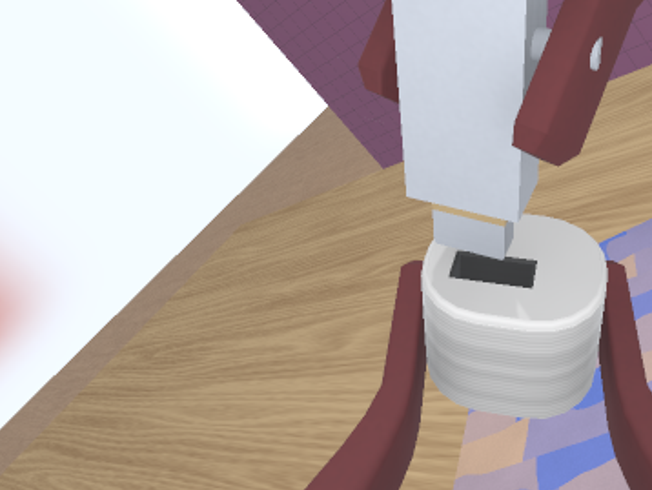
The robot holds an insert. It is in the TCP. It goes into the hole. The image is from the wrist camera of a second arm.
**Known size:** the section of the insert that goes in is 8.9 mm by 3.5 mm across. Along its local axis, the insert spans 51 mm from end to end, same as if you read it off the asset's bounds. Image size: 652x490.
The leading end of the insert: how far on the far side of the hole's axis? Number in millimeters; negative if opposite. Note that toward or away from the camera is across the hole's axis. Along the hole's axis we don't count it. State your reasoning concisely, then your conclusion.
Tip at [473, 242], hole at [493, 268]
Gap along the axis ≈ 1.4 mm
Pushed straight in, it lands at [473, 250]
Its miss has a component of 18.1 px farther from the camera
Scale that way ≈ 6.0 px/mm
Offset = 18.1 / 6.0 = 3.0 mm
Answer: +3.0
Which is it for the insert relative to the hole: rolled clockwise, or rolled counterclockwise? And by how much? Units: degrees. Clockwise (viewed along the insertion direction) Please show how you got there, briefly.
Across its tip, its midline runs from [441, 234] to [506, 250]
Matched to the hole, that would run from [439, 238] to [508, 246]
So it's rolled about 9° clockwise
Answer: clockwise, 9 degrees
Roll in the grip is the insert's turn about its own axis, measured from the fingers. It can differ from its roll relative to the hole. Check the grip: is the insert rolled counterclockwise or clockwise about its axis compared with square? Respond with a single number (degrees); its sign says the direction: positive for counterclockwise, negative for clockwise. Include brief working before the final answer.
Across its tip, its midline runs from [441, 234] to [506, 250]
Square in the fingers, that would run from [446, 228] to [502, 256]
So it's rolled about 15° counterclockwise
Answer: +15
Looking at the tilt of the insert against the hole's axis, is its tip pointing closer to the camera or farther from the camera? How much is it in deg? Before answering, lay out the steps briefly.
Tip at [473, 242]
20 mm back along its center line: [472, 99]
If it were straight, that would be at [472, 99]
The difference has a component of 0.0 px farther from the camera
At about 4.76 px/mm, that's 0.0 / 4.76 = 0.0 mm
Its tail end leans asin(0.0 / 20) = 0° that way
Answer: 0 degrees
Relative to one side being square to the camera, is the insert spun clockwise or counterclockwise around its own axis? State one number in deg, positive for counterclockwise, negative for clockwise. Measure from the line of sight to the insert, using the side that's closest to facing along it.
-21
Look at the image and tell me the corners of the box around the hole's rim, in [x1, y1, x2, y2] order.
[452, 252, 533, 285]
